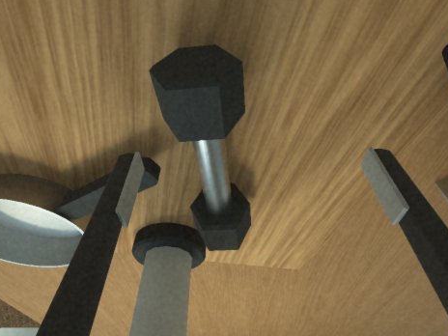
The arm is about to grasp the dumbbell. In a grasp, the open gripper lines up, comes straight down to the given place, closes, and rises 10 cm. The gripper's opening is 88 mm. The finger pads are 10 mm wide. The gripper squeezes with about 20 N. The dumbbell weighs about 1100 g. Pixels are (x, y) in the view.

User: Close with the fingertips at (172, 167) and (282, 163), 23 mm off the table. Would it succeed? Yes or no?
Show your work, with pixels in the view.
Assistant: Way in: clear.
The fingers overlap it by 13 mm from their tips.
Width at the pads: 23 mm
Once gripped, the pads press on it head-on.
Weight: about 1100 g
Center of mass: (213, 167), 1 mm horizontally from the middle of where it's gripped
The pads can hold that.
Answer: Yes
